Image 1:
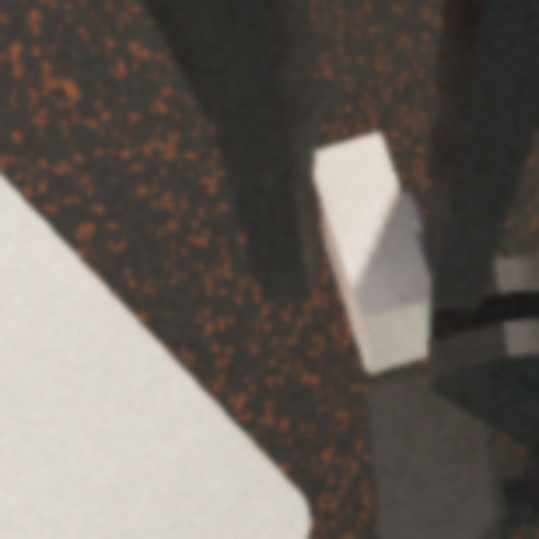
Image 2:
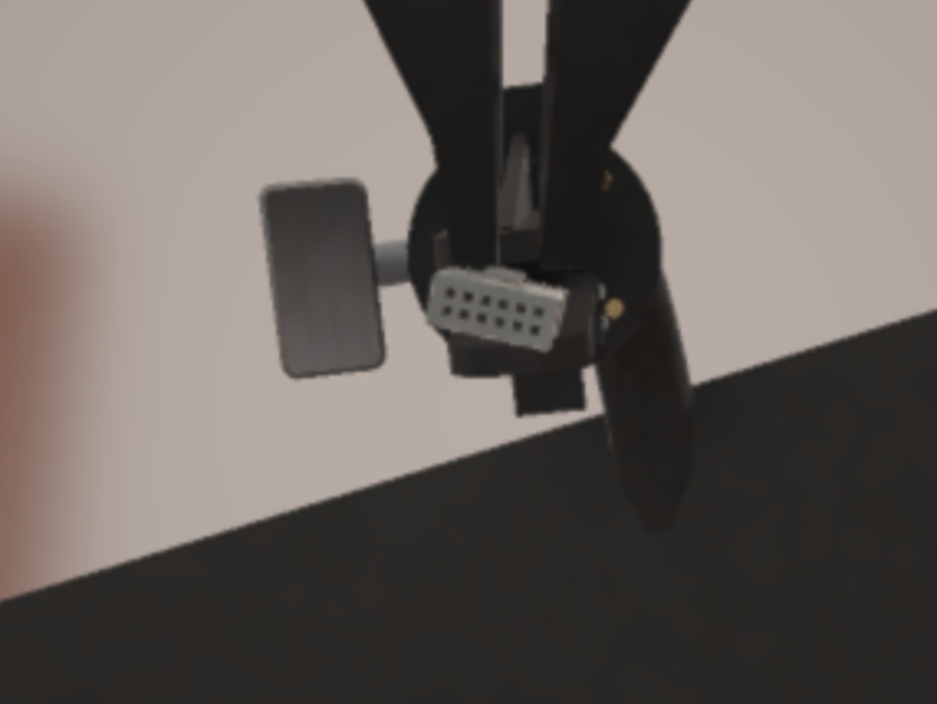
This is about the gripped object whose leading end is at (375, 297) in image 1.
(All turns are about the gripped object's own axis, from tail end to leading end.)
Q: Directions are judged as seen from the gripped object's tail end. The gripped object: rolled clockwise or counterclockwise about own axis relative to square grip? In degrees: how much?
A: Counterclockwise, 19 degrees
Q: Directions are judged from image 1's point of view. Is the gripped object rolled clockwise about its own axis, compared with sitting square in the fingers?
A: No
